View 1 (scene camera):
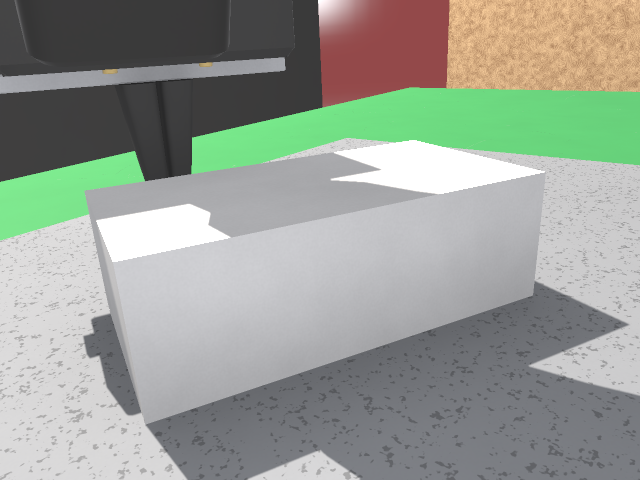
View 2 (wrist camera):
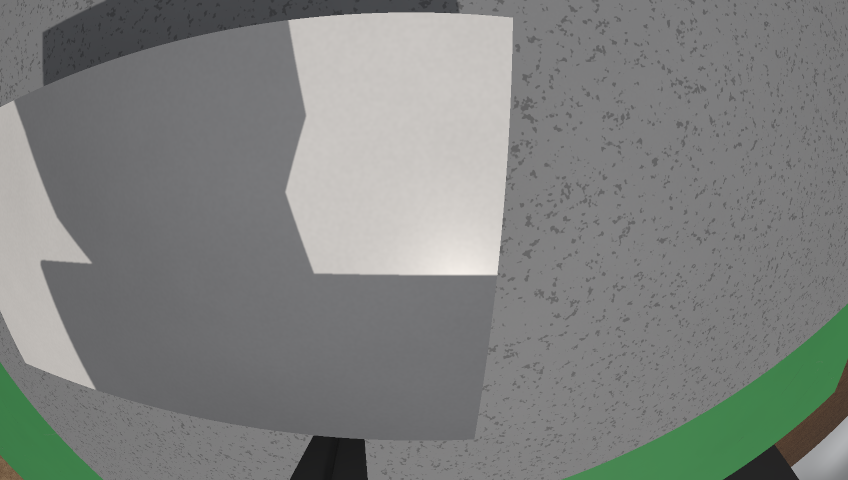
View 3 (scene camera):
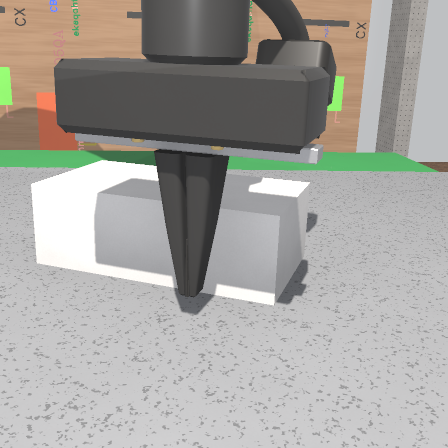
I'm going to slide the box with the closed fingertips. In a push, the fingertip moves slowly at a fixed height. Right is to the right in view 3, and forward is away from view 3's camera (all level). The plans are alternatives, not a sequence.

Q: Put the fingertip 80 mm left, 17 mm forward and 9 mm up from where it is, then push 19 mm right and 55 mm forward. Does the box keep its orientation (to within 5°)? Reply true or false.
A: false

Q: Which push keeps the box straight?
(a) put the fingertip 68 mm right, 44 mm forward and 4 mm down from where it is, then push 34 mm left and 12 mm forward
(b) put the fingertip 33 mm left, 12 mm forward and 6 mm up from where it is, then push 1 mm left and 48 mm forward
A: (a)

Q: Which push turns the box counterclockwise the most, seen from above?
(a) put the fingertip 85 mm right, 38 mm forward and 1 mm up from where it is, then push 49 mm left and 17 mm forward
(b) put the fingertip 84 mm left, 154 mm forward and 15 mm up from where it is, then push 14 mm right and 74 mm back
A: (b)

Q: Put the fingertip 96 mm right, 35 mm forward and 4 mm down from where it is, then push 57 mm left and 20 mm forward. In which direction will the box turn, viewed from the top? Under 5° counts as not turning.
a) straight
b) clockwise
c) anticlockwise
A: a

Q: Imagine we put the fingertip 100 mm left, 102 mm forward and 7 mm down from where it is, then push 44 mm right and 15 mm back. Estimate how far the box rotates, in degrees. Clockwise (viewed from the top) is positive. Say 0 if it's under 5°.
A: 0

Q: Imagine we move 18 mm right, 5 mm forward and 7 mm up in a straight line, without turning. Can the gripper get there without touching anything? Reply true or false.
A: true
